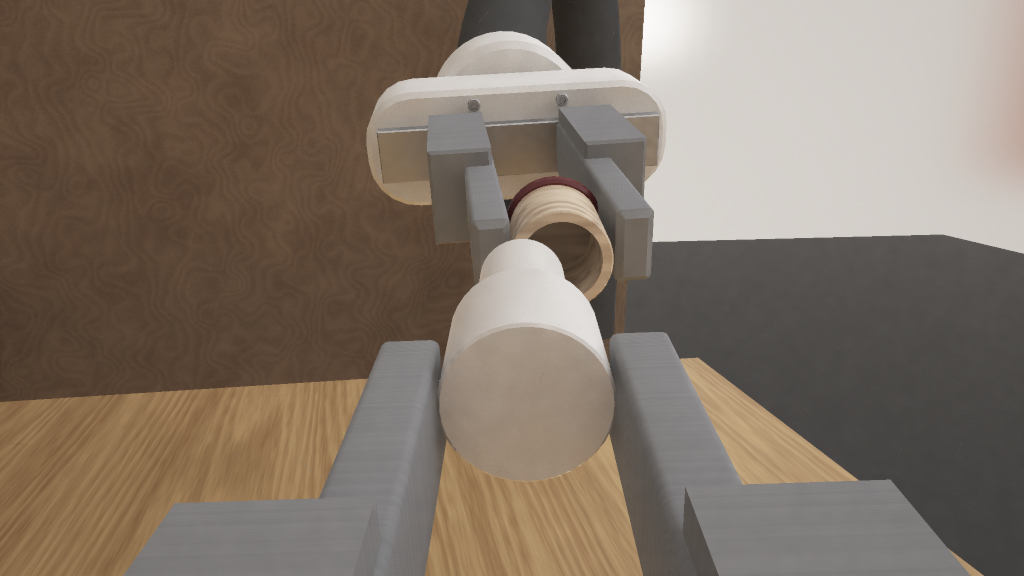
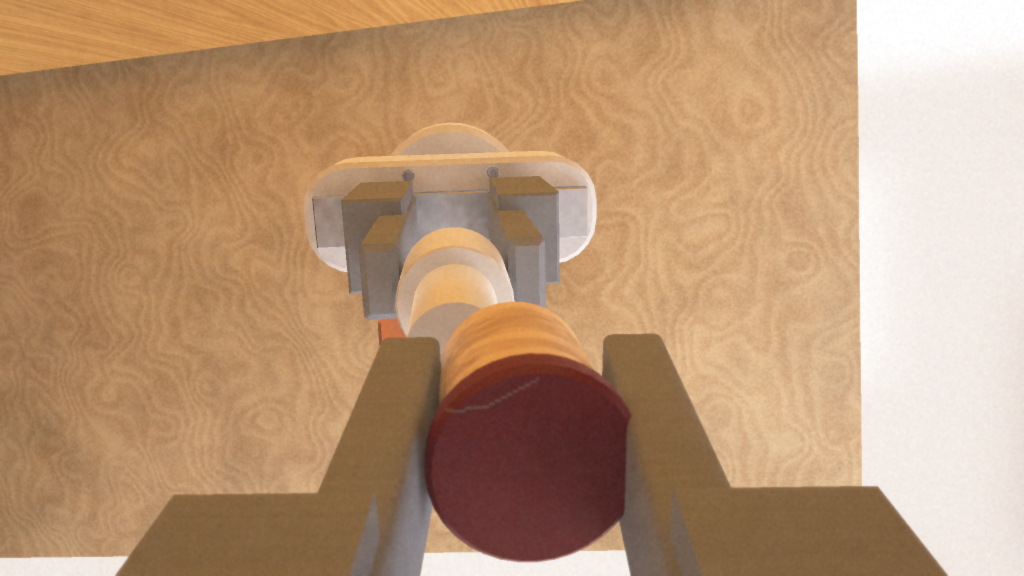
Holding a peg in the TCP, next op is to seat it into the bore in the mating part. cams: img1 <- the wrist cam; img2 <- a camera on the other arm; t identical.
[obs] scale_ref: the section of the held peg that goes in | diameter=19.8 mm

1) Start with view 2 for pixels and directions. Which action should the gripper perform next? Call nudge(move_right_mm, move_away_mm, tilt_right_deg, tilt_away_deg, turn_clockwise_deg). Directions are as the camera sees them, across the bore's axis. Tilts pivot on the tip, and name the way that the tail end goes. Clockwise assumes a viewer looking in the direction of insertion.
nudge(9.9, 1.4, 0, 0, 0)
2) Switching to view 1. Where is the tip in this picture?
(522, 279)
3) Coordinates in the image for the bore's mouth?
(561, 262)
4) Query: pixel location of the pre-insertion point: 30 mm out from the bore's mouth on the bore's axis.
(570, 307)
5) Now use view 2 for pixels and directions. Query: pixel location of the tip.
(456, 351)
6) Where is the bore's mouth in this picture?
(512, 370)
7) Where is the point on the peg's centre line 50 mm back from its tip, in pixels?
(454, 286)
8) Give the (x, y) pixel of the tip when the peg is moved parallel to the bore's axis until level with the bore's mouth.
(456, 370)
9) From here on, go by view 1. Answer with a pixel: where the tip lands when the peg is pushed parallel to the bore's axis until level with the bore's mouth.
(521, 265)
